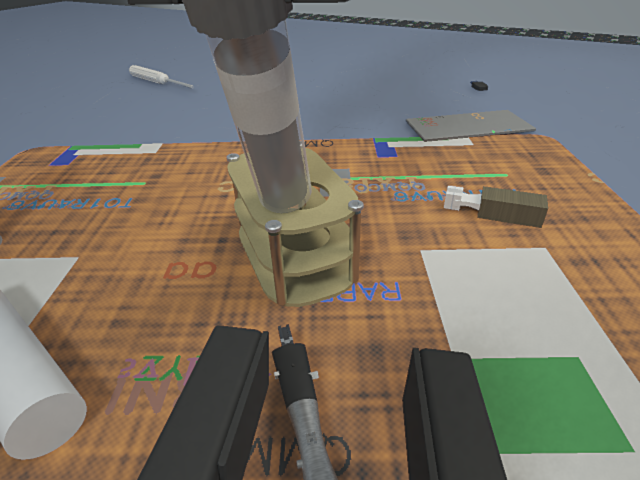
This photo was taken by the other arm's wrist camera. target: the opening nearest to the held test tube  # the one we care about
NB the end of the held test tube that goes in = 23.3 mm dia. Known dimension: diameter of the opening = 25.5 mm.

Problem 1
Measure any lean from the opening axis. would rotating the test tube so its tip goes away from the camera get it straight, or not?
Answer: no

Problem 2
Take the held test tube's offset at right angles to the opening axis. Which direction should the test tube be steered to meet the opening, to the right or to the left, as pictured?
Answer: It should be steered to the right.

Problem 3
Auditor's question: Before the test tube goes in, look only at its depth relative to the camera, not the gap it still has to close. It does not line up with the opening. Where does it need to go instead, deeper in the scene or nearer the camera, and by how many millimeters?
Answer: Deeper in the scene, 4.4 mm

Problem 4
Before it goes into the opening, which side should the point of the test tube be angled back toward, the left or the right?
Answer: It should be angled back toward the left.
